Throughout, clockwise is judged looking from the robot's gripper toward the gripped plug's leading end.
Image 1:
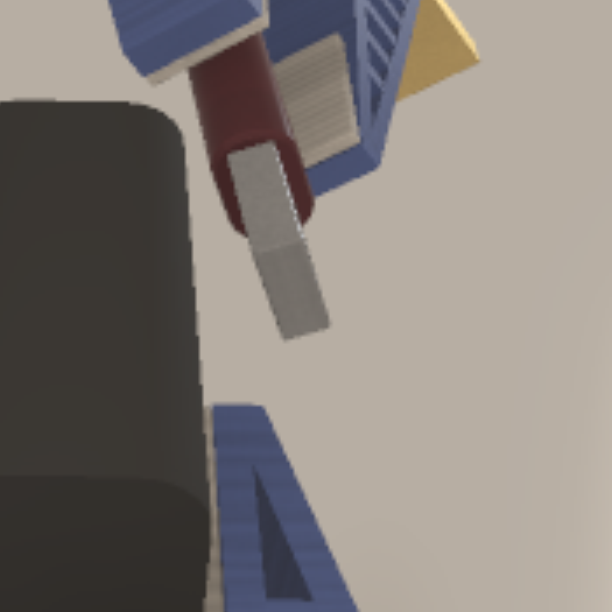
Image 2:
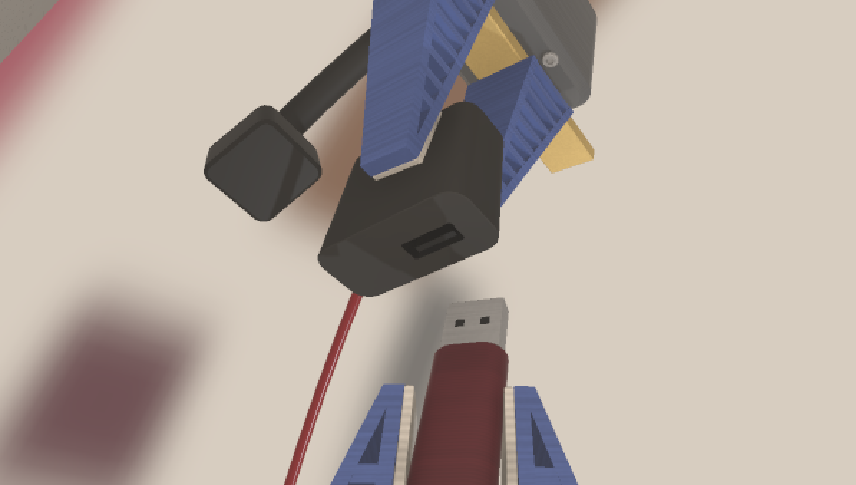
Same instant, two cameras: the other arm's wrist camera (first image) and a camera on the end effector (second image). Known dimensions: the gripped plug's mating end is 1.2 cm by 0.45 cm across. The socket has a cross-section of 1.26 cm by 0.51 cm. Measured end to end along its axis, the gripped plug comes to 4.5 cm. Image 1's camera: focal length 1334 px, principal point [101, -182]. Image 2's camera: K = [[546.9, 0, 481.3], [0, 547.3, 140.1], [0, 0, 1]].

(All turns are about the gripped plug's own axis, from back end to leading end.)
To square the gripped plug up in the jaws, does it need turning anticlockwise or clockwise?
clockwise
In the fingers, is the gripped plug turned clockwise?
no
